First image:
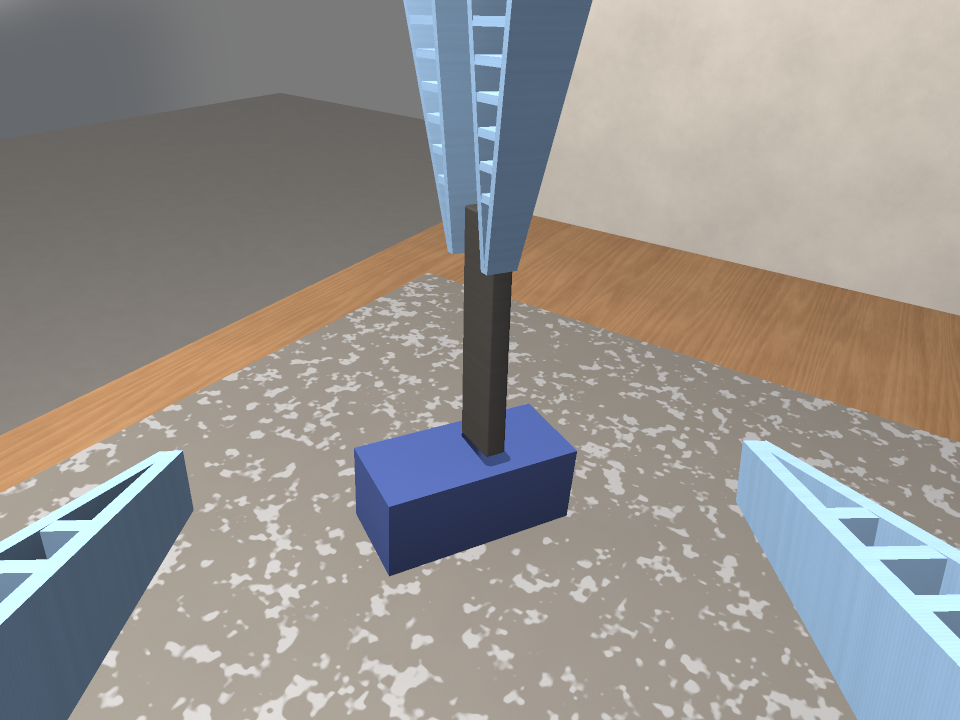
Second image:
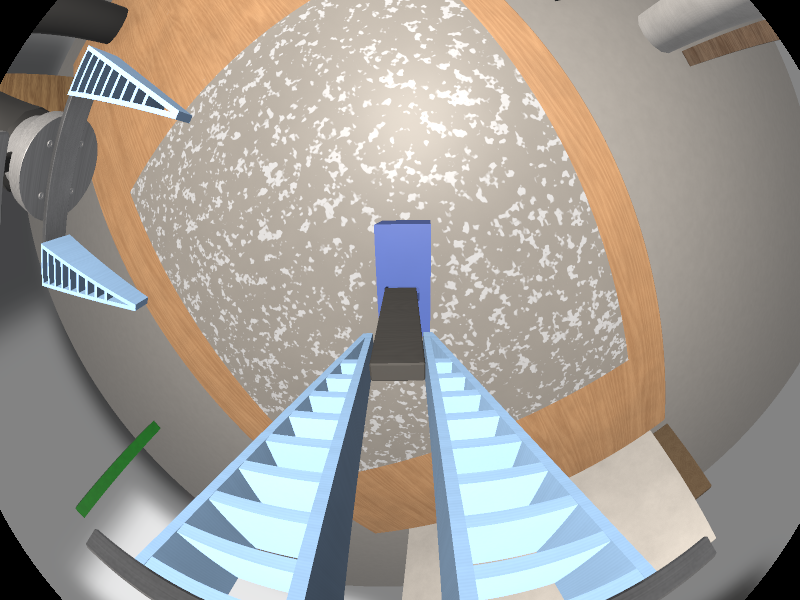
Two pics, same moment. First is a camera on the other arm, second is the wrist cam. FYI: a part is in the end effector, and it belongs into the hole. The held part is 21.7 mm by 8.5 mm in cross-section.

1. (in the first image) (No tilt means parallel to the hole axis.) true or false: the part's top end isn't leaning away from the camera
false
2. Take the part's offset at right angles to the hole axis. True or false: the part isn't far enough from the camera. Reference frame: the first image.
True
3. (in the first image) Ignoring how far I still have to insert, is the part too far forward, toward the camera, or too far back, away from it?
It's too far forward.
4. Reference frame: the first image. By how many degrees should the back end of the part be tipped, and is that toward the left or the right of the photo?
2°, toward the right.
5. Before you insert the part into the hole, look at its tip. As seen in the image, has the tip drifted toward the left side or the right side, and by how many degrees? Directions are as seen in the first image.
The right side, 2 degrees
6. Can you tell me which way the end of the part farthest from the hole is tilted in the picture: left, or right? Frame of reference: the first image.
Left
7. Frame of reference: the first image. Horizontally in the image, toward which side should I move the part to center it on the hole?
The right.
